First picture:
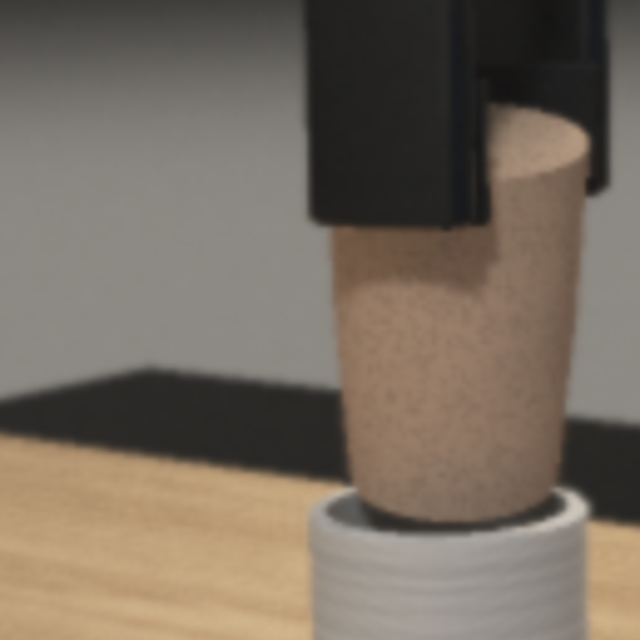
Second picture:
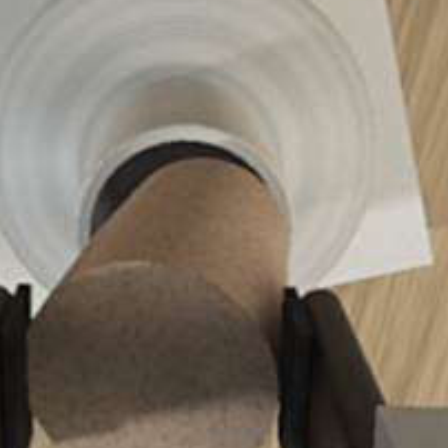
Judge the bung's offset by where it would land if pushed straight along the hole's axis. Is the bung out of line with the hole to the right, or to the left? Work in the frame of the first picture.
right
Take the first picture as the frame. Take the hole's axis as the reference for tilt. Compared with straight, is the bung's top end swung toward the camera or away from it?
The top end is swung toward the camera.
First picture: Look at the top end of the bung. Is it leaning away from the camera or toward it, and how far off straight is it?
Toward the camera, 13 degrees
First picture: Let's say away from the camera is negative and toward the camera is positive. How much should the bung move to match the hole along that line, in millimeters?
+3 mm
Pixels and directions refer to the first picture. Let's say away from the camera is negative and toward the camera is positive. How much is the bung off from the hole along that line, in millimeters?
-3 mm
